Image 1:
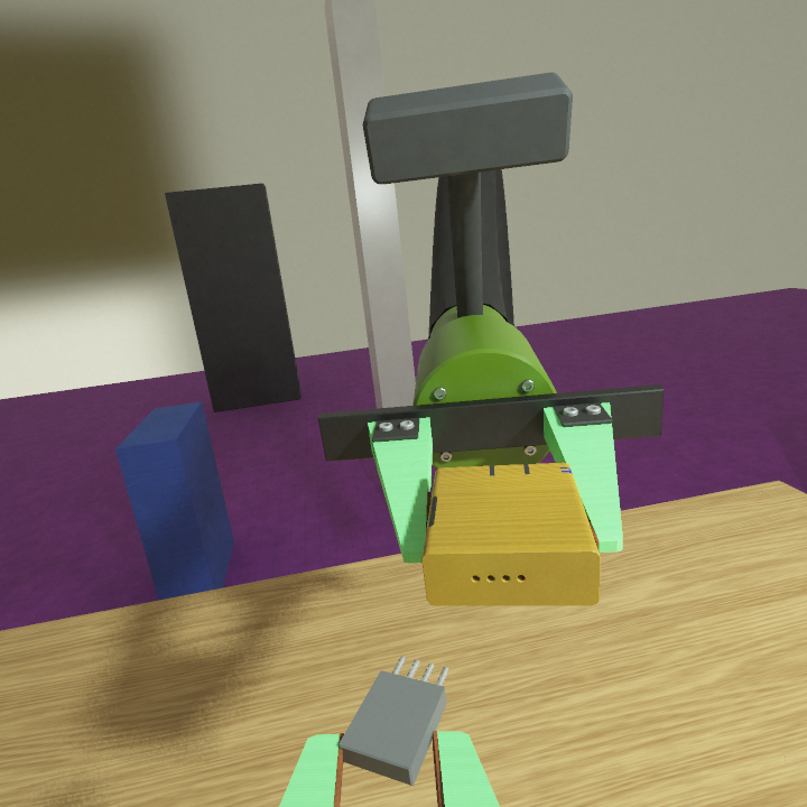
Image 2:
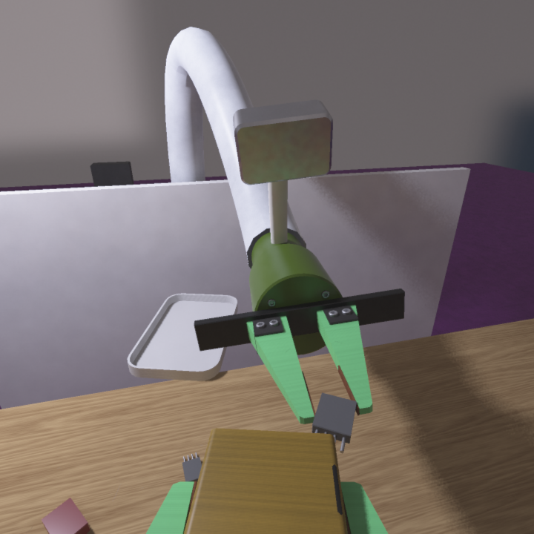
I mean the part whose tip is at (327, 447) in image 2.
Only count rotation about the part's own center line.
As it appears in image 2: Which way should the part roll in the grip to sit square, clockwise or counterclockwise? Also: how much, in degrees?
counterclockwise, 8°
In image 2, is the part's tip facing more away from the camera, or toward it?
toward
